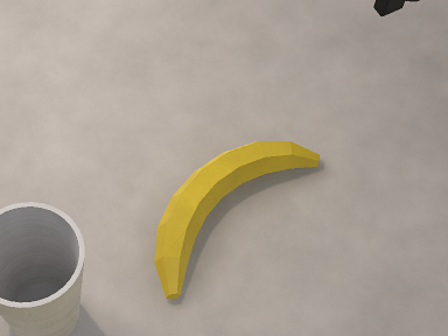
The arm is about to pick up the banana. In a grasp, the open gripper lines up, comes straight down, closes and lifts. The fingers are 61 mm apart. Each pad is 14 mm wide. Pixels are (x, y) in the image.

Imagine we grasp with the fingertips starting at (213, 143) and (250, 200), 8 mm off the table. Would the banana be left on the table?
No
